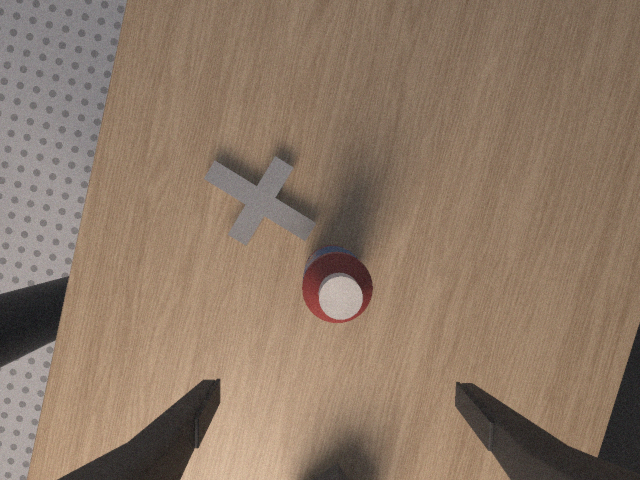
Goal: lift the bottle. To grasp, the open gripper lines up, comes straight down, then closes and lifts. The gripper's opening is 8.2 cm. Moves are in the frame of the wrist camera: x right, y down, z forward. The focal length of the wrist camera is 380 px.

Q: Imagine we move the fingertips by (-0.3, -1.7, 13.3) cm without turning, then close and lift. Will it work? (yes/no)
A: yes

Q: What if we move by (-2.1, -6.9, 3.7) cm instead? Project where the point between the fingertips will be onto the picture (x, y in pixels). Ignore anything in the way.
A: (287, 204)

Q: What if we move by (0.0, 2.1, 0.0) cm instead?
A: (338, 453)
